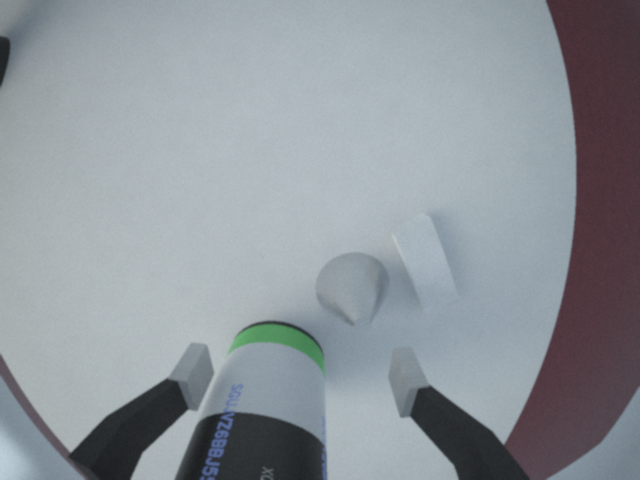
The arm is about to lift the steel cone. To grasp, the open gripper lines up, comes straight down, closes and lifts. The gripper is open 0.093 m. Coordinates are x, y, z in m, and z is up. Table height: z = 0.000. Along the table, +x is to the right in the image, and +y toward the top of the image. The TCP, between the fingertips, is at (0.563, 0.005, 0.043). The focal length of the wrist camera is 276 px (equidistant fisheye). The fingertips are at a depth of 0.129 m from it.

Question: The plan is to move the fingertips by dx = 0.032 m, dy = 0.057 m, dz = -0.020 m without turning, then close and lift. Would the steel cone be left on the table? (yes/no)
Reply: yes

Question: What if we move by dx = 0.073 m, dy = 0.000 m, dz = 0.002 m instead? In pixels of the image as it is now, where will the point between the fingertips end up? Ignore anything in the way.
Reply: (438, 360)

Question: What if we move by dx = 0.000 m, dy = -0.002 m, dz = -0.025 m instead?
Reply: (301, 340)
